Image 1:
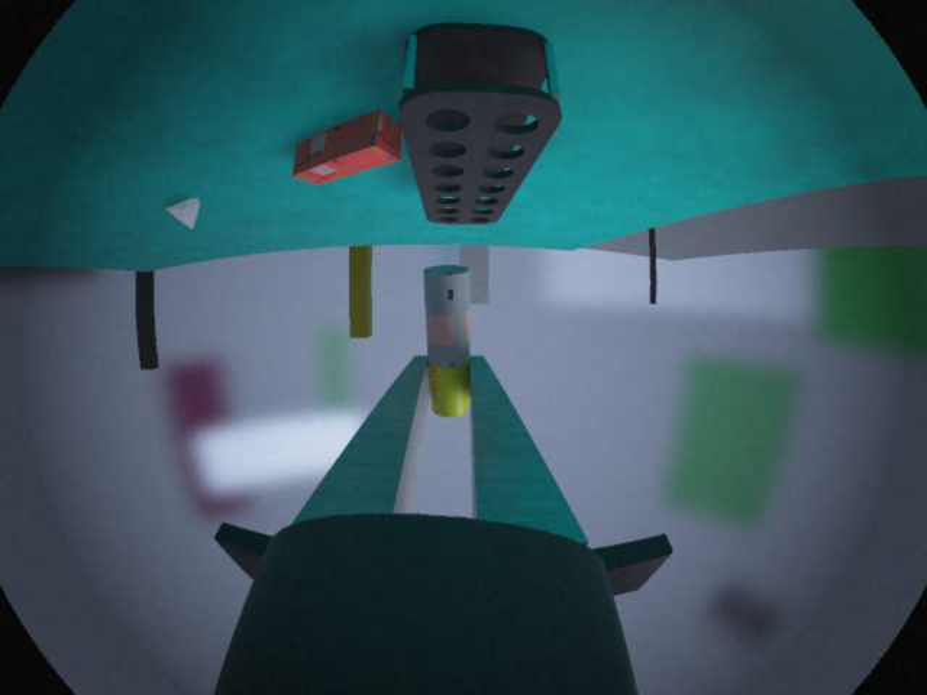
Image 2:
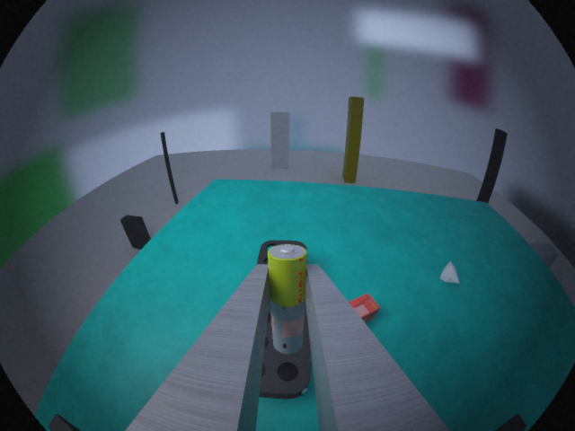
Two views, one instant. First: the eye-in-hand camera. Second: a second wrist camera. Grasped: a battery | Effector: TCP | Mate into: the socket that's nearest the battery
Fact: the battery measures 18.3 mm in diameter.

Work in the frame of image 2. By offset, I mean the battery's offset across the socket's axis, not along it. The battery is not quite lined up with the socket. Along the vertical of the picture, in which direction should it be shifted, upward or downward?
Downward

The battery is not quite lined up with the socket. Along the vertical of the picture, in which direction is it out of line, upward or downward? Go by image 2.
Upward

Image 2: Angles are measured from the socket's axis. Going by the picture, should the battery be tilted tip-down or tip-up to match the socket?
tip-up

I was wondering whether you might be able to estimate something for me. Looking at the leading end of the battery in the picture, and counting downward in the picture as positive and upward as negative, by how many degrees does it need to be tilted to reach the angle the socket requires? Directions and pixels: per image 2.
-18°

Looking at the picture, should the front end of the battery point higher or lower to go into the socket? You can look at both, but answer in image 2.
higher
